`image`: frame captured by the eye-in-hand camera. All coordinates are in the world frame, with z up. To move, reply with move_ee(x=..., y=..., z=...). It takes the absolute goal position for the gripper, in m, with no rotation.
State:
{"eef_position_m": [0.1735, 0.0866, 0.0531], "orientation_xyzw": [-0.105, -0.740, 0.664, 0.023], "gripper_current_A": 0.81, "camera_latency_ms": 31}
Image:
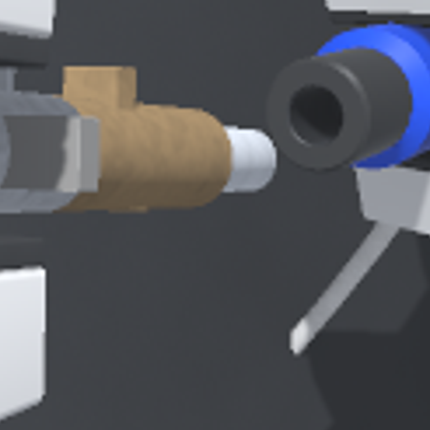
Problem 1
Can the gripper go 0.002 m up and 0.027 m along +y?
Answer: move_ee(x=0.1735, y=0.1136, z=0.0551)

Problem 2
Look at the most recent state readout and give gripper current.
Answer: 0.81 A
